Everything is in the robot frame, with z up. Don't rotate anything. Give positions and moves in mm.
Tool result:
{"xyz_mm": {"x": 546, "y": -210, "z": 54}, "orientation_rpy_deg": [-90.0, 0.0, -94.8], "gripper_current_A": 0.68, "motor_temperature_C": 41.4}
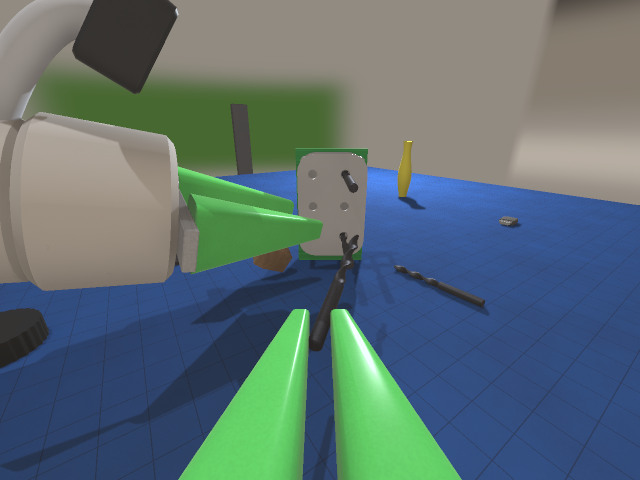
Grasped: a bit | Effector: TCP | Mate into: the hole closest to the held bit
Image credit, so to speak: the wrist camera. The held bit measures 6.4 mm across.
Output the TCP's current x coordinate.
546

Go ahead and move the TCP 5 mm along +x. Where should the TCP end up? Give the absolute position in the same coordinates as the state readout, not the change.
{"x": 551, "y": -210, "z": 54}
